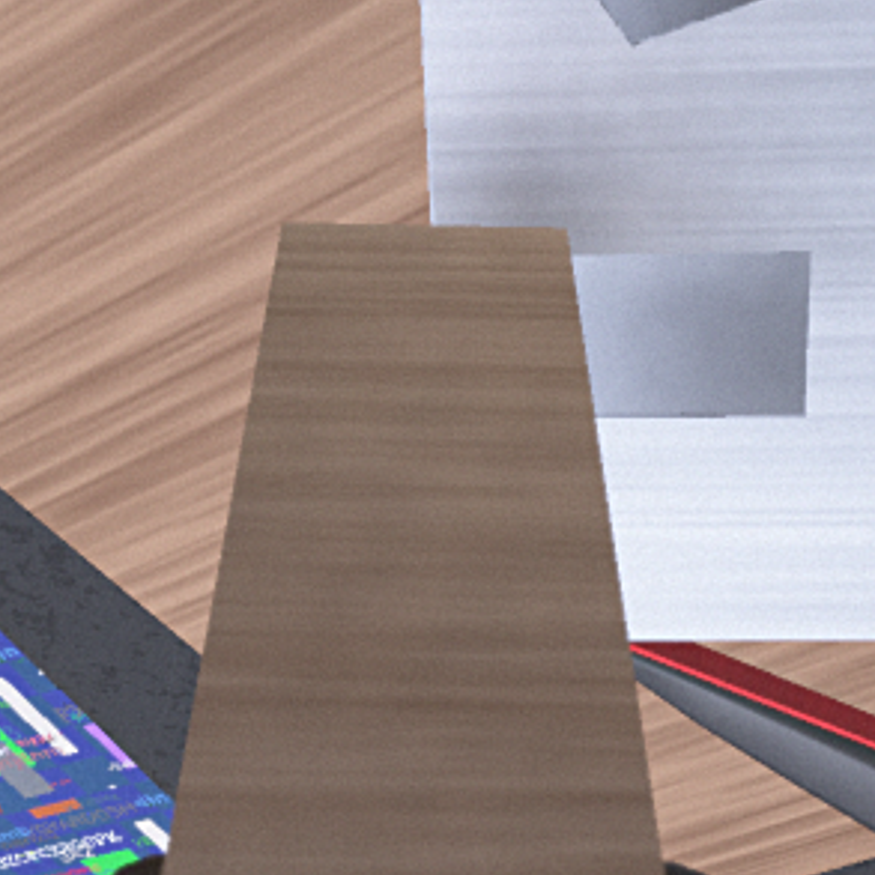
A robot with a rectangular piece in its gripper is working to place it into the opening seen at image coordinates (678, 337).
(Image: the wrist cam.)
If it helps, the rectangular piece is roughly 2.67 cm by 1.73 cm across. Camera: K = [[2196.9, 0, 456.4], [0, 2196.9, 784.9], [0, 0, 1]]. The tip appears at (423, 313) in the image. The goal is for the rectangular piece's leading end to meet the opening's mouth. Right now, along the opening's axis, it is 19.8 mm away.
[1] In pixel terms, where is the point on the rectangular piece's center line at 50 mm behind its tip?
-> (419, 547)

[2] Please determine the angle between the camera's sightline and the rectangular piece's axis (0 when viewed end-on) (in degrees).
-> 21 deg

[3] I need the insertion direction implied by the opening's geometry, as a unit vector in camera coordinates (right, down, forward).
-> [0.09, -0.47, 0.88]

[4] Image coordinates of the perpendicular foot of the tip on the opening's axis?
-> (677, 397)

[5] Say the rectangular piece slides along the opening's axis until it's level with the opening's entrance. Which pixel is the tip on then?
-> (443, 259)

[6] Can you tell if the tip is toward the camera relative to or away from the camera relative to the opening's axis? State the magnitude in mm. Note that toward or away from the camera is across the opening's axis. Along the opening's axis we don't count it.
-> Toward, 3.9 mm

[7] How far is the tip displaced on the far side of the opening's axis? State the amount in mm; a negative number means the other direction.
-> -3.9

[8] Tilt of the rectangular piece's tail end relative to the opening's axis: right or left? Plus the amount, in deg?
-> Right, 6 deg

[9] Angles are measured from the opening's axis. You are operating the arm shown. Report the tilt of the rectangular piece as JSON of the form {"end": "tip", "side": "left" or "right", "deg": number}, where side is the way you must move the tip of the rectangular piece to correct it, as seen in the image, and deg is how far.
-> {"end": "tip", "side": "right", "deg": 6}

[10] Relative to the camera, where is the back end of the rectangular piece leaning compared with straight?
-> Away from the camera

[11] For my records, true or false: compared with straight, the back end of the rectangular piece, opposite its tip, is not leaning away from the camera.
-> False

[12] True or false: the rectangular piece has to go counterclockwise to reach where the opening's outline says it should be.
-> True.

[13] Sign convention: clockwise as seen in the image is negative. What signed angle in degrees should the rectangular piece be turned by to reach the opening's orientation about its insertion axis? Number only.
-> 4

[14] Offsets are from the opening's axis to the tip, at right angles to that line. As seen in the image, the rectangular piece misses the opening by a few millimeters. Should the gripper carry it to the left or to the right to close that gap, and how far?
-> To the right, 25.5 mm
